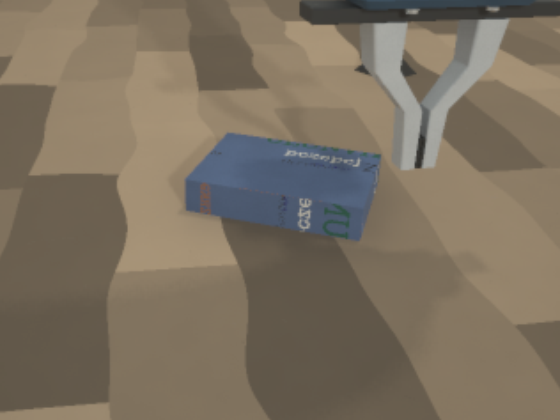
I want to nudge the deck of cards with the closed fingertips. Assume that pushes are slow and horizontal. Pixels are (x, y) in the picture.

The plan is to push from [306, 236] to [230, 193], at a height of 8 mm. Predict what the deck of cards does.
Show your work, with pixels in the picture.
In the picture, it goes mostly left.
The center of mass is at [287, 181].
The push's line passes below the center of mass.
Pushing left, below the center of mass, turns it clockwise.
Answer: It slides, and turns clockwise by about 20° (seen from above).
